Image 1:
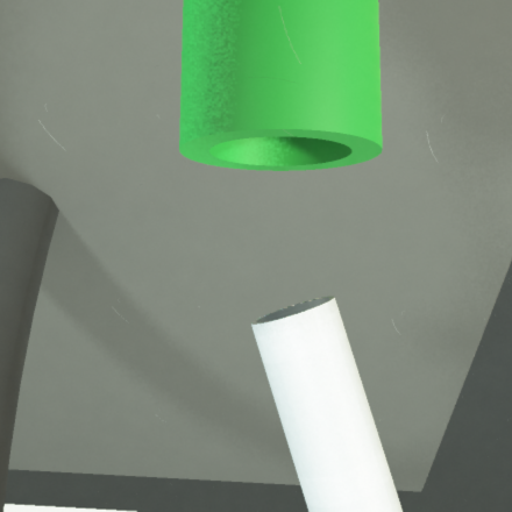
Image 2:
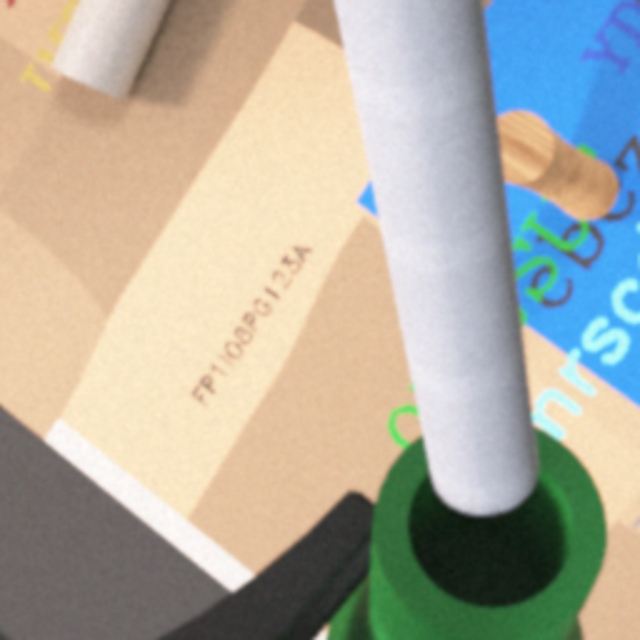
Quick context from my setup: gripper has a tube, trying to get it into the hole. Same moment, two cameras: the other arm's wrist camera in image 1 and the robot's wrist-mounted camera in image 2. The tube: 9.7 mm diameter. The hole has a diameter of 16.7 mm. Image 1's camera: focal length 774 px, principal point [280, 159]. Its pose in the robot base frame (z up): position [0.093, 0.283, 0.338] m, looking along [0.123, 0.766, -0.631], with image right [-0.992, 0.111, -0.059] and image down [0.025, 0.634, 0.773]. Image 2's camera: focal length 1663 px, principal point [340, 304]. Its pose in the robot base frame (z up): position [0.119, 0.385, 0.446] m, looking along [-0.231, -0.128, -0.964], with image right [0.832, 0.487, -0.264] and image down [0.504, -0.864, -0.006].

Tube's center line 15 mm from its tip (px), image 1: [334, 442]
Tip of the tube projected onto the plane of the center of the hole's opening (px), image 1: [292, 150]
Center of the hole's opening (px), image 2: [490, 526]
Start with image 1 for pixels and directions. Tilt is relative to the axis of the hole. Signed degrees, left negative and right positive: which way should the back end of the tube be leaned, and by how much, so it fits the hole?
-17°
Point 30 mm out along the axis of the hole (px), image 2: [518, 421]
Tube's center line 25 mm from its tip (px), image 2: [456, 288]
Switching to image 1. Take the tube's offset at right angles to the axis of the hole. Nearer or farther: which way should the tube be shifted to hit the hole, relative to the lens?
Farther
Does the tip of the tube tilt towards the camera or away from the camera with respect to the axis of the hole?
Towards
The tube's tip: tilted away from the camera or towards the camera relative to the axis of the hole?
Towards
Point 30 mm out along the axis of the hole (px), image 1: [280, 420]
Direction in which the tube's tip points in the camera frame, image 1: [-0.30, -0.95, 0.08]
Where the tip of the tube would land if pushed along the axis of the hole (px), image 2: [471, 527]
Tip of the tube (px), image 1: [292, 310]
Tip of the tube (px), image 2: [485, 469]
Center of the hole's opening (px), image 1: [280, 152]
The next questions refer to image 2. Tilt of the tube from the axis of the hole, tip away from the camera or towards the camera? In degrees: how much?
14° towards
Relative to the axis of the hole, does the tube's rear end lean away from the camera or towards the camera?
Away
